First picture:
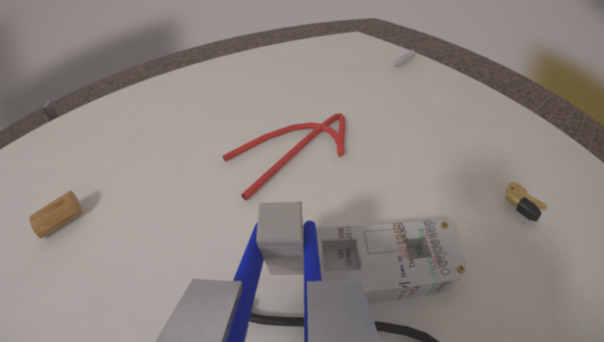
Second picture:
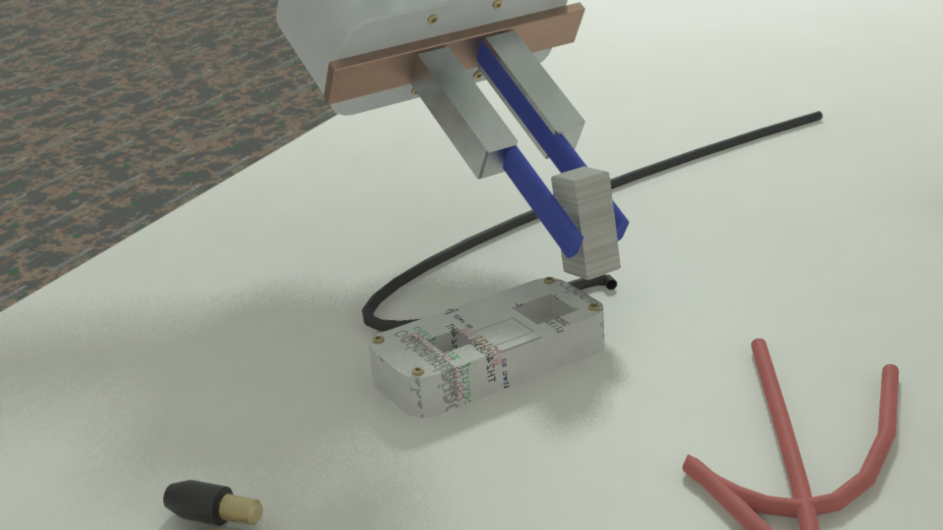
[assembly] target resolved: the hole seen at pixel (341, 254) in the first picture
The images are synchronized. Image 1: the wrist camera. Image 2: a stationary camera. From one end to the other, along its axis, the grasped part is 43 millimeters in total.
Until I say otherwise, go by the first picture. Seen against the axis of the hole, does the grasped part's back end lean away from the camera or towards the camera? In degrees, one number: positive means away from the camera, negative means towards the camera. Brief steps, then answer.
Tip at (287, 259)
30 mm back along its center line: (282, 234)
If it were straight, that would be at (283, 225)
The difference has a component of 9.0 px towards the camera
At about 1.87 px/mm, that's 9.0 / 1.87 = 4.8 mm
Its back end leans asin(4.8 / 30) = 9° that way, so its tip points away from the camera
So: -9
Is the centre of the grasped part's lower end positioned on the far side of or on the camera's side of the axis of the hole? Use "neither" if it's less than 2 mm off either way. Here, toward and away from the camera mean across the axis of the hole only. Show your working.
The first picture: tip at (287, 259), hole at (341, 254)
The second picture: tip at (592, 271), hole at (544, 307)
Let g be the gap along the axis, d the offset away from the first picture's camera, and s the offset to the right in the first picture
s ≈ -28.3 mm
In the first picture it looks -7.3 mm out along the axis: 0.52 g + 0.84 d + 0.15 s = -7.3
In the second picture it looks 14.3 mm out along the axis: 0.89 g - 0.4 d - 0.23 s = 14.3
Solving: g = 5.6 mm, d = -7.1 mm
So: camera's side
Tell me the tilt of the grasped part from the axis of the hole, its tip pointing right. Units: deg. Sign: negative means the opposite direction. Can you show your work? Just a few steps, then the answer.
Tip at (287, 259)
30 mm back along its center line: (282, 234)
If it were straight, that would be at (283, 225)
The difference has a component of 0.3 px right
At about 2.3 px/mm, that's 0.3 / 2.3 = 0.1 mm
Its back end leans asin(0.1 / 30) = 0° that way
So: 0
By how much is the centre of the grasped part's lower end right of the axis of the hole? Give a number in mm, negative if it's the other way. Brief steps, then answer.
Tip at (287, 259), hole at (341, 254)
Gap along the axis ≈ 5.6 mm
Pushed straight in, it lands at (288, 264)
Its miss has a component of 52.3 px left
Scale that way ≈ 1.85 px/mm
Offset = 52.3 / 1.85 = 28.3 mm
So: -28.3
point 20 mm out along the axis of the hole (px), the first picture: (344, 233)
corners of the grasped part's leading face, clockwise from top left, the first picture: (273, 246), (303, 245), (303, 273), (272, 274)
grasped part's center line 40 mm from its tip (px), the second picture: (580, 180)
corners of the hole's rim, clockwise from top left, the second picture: (511, 305), (550, 291), (578, 308), (538, 323)
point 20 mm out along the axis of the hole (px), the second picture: (542, 263)
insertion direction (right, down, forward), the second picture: [0.07, 0.90, 0.43]
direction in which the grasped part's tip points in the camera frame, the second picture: [0.15, 0.94, 0.30]
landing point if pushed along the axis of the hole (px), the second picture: (592, 282)
